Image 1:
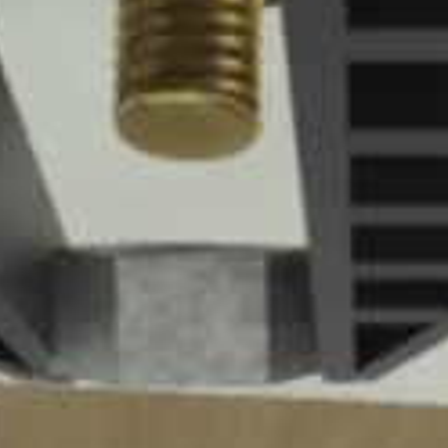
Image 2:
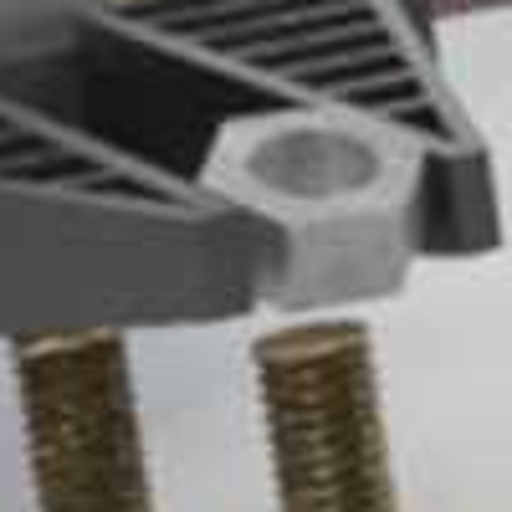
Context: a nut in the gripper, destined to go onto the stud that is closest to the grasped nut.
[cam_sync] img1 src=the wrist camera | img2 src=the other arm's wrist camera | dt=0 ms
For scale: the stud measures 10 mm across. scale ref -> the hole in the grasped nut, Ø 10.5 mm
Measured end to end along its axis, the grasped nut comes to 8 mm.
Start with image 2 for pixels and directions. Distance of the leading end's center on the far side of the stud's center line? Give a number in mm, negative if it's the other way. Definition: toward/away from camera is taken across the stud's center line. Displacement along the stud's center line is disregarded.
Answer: -2.7
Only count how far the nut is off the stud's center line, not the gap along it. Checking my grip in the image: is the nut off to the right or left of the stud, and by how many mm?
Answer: Right, 1.1 mm
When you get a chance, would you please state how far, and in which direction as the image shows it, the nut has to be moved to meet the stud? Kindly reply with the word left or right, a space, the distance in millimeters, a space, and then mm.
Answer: left 1.1 mm
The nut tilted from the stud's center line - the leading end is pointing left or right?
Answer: left
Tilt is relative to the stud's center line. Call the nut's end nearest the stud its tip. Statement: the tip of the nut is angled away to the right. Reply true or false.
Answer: false
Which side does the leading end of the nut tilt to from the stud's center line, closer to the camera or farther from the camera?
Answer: farther
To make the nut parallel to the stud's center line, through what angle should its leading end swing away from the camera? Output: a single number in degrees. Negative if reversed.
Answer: -23
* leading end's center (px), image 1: [188, 246]
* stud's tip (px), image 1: [186, 132]
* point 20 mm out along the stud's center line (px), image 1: [178, 421]
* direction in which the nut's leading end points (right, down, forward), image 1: [0.01, -0.98, -0.19]
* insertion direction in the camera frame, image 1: [0.00, -0.97, 0.23]
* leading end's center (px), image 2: [311, 253]
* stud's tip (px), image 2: [310, 333]
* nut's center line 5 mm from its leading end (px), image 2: [313, 200]
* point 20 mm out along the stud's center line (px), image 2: [271, 91]
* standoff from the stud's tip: 6.9 mm
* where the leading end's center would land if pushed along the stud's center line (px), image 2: [324, 338]
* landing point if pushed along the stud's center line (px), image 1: [191, 151]
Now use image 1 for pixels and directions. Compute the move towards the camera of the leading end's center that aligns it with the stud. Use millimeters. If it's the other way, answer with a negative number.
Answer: 2.9
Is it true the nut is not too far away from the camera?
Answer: No
